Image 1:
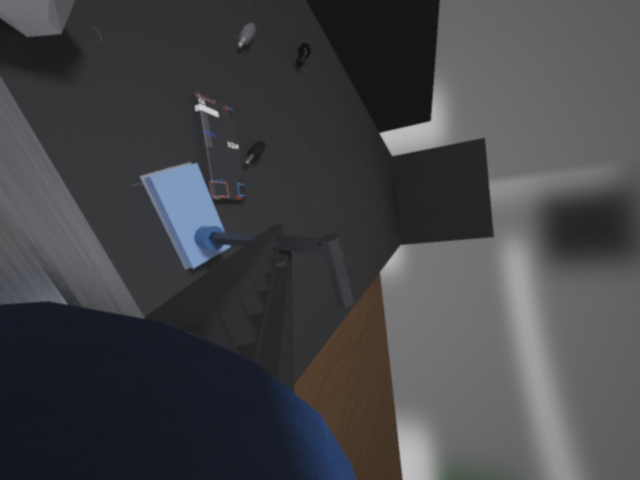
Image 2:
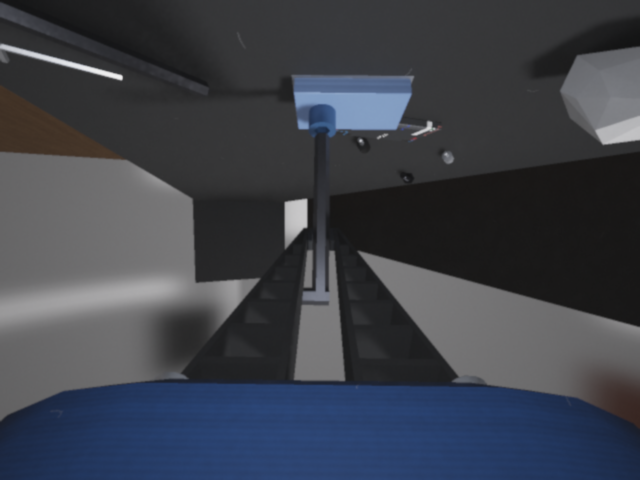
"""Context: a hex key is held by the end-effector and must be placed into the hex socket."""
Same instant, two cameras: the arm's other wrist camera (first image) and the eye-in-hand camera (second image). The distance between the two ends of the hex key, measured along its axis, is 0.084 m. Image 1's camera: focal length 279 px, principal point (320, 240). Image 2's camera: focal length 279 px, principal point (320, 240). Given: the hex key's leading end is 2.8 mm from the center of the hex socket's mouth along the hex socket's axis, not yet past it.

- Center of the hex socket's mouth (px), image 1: (215, 238)
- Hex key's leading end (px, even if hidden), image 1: (217, 238)
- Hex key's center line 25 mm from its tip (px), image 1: (245, 240)
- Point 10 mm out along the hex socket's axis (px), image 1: (225, 238)
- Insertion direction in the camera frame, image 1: [-0.79, -0.05, 0.61]
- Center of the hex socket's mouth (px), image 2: (322, 130)
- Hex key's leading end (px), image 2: (322, 135)
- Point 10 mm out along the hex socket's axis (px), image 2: (322, 148)
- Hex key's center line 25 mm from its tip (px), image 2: (321, 181)
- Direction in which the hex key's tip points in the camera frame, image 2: [0.01, -0.98, 0.22]
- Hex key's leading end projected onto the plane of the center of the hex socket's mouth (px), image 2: (322, 131)
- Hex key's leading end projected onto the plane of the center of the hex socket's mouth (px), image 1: (215, 238)
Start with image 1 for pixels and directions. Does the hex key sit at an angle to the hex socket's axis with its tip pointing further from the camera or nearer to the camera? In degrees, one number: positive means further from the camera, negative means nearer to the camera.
0
